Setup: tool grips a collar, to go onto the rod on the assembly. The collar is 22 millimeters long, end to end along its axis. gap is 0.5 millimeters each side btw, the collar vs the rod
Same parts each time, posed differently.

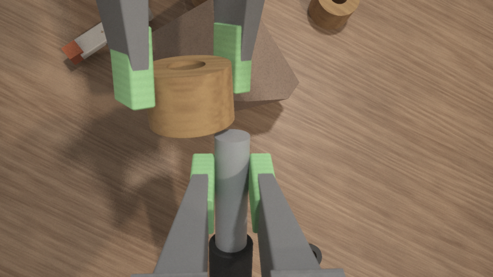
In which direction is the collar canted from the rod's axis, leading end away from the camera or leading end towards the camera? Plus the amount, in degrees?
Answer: Away, 3°
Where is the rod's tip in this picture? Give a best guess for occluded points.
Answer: (232, 135)
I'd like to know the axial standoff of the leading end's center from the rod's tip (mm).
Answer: 2 mm

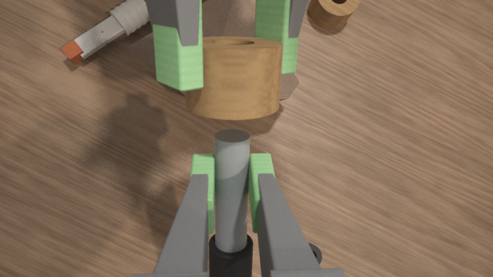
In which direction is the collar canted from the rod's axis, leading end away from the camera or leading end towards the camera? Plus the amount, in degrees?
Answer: 0°
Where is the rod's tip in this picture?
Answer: (232, 135)
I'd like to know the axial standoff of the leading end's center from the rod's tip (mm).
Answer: 12 mm

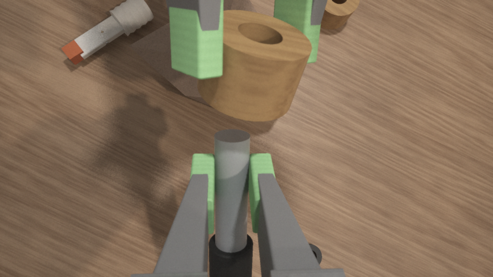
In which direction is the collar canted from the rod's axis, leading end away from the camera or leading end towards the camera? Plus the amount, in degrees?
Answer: Away, 18°
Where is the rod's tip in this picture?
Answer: (232, 135)
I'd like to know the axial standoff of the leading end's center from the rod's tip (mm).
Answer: 17 mm

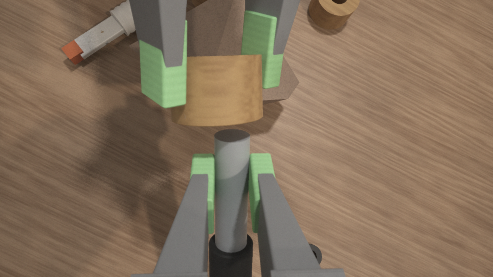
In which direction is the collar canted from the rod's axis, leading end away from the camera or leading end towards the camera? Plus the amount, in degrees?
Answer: Towards, 9°
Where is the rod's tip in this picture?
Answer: (232, 135)
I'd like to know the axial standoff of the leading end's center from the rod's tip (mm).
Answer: 7 mm

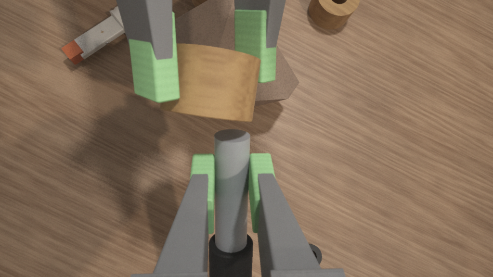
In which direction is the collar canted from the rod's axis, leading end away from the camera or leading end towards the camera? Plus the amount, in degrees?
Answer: Towards, 17°
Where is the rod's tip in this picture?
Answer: (232, 135)
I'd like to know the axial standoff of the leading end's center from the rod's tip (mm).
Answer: 8 mm

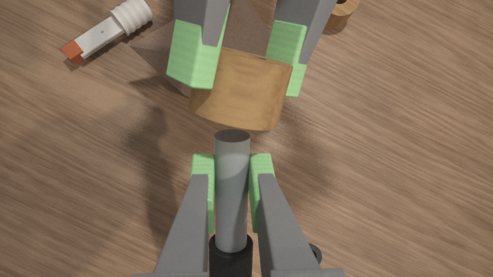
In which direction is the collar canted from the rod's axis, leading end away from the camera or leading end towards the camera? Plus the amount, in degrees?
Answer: Towards, 5°
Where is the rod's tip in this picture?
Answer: (232, 135)
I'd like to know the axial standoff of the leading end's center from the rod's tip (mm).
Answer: 8 mm

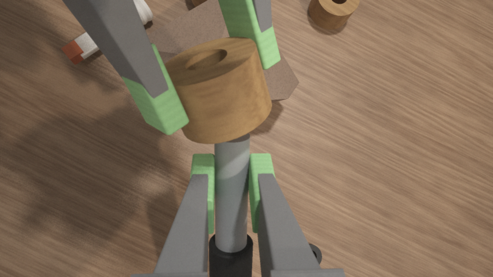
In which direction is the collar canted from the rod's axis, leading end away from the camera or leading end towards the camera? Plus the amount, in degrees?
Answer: Away, 13°
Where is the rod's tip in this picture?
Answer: (232, 135)
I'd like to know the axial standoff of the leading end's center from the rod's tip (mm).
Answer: 9 mm

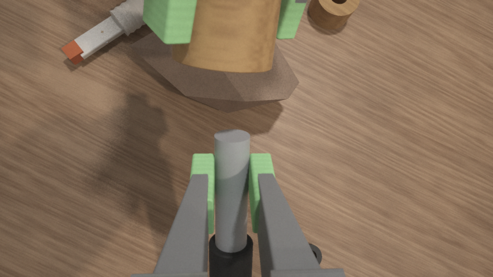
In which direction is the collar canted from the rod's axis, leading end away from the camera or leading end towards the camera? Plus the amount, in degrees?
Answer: Towards, 1°
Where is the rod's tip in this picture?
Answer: (232, 135)
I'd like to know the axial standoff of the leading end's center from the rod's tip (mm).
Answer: 27 mm
